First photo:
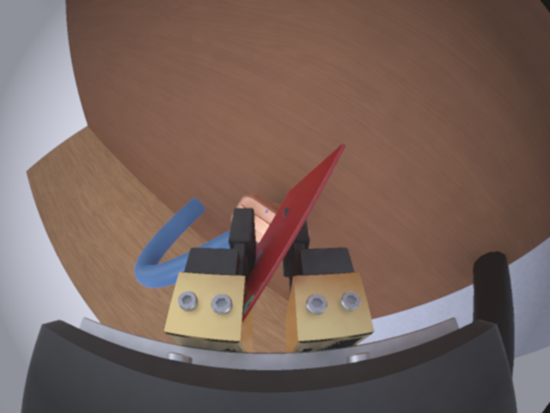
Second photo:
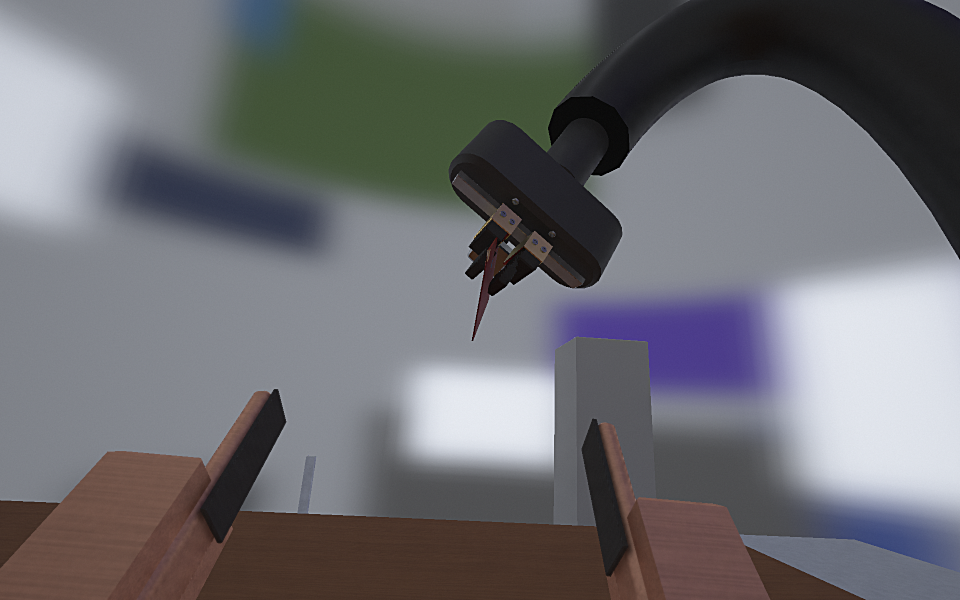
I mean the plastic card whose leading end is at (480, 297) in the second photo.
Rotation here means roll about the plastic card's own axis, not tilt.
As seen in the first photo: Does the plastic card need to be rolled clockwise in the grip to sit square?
No
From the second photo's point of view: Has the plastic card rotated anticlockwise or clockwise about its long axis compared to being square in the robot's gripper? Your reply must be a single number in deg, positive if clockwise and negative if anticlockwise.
-30.6
